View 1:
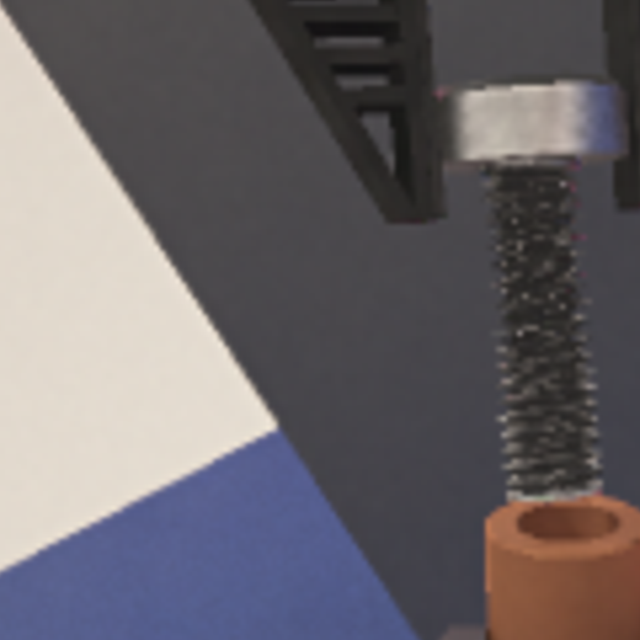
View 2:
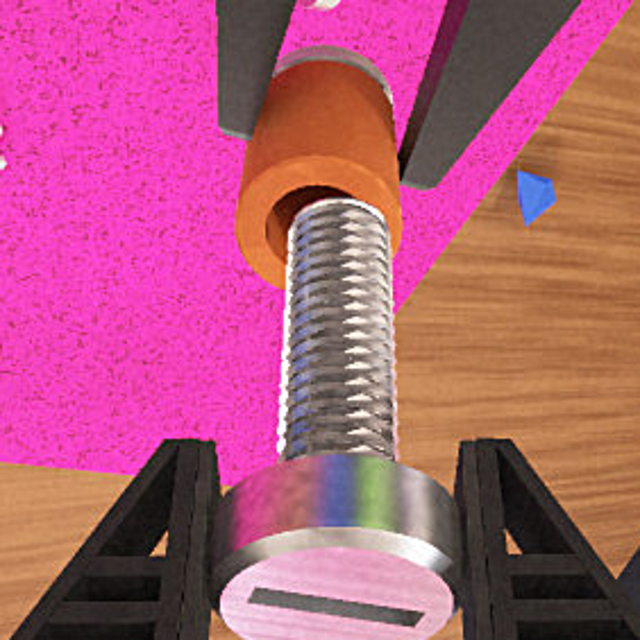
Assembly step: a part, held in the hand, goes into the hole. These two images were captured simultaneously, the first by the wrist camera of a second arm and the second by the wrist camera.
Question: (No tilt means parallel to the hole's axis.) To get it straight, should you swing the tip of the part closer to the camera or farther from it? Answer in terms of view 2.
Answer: farther
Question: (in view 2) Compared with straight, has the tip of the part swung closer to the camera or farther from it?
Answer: closer
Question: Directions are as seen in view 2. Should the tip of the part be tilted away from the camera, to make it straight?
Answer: Yes
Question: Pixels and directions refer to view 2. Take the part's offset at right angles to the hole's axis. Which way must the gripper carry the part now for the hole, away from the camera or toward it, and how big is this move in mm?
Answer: Away from the camera, 2.8 mm.
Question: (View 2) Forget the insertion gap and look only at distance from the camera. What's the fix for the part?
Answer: Move it away from the camera.
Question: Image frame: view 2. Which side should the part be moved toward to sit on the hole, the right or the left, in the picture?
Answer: left
